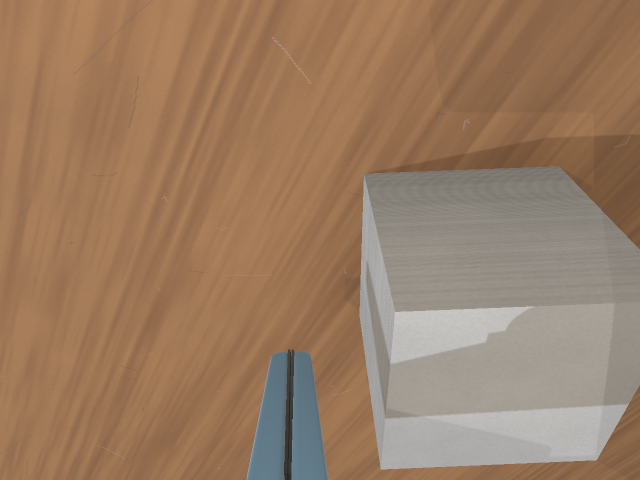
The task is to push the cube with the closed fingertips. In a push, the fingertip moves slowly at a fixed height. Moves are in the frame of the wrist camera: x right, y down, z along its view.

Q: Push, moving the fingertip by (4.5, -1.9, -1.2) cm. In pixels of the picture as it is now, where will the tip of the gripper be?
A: (478, 293)

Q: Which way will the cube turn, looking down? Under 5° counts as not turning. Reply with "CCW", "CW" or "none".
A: CW
